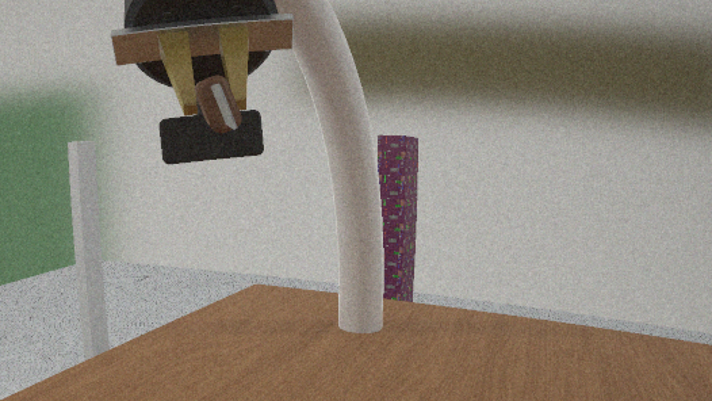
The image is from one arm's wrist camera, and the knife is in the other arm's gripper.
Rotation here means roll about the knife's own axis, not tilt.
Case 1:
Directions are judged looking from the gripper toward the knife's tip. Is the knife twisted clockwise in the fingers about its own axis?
yes

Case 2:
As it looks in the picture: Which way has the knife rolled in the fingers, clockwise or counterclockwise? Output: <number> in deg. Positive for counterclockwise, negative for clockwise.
16

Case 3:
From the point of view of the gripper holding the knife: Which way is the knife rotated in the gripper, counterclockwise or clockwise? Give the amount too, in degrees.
16° clockwise

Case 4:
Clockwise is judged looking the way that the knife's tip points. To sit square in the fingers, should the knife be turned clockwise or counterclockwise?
counterclockwise
